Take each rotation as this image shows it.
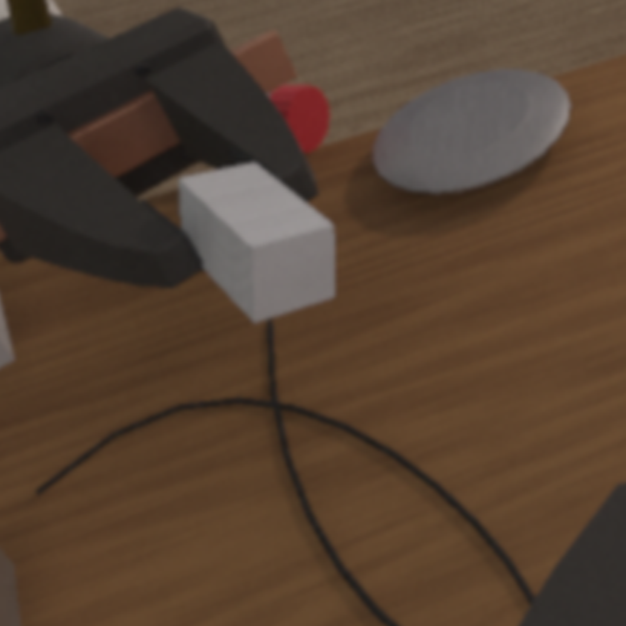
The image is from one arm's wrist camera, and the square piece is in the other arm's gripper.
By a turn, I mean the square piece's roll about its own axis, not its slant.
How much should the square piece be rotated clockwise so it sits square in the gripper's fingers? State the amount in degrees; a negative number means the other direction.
-21
